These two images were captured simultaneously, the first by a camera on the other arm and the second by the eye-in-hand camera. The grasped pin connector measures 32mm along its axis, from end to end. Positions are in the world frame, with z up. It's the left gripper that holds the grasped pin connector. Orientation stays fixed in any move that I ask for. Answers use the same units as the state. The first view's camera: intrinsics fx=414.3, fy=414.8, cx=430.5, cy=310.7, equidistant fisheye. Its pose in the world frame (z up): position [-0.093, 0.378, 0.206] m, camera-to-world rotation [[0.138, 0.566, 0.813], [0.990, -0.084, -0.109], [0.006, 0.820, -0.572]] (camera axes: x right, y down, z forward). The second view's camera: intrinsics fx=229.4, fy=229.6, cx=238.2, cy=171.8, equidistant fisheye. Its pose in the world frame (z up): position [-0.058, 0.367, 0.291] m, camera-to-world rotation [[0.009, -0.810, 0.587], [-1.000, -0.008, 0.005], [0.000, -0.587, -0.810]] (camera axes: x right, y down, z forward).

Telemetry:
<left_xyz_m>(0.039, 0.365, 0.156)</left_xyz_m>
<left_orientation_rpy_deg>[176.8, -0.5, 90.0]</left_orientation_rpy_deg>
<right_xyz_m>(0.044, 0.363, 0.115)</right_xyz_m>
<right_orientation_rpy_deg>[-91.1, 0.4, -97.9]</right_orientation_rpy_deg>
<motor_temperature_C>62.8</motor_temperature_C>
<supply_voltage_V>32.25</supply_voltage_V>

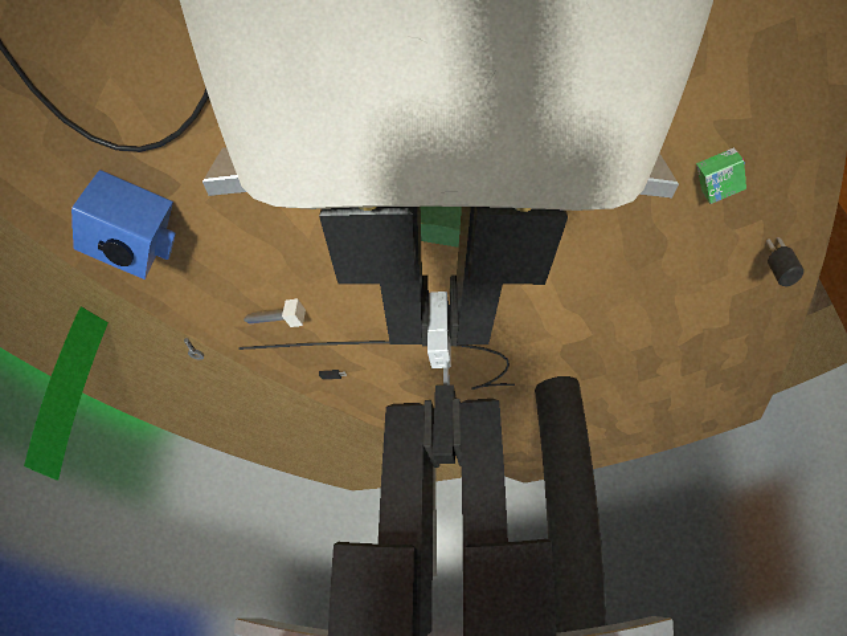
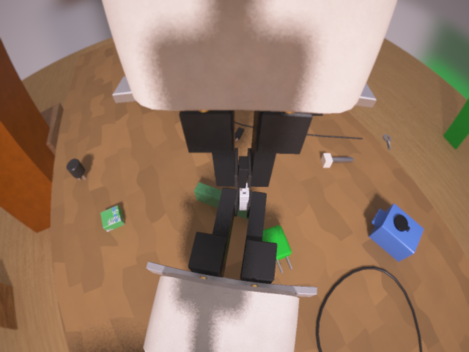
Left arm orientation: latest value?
[176.8, -0.5, 90.0]
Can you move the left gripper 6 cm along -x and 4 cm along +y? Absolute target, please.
(-0.021, 0.405, 0.156)
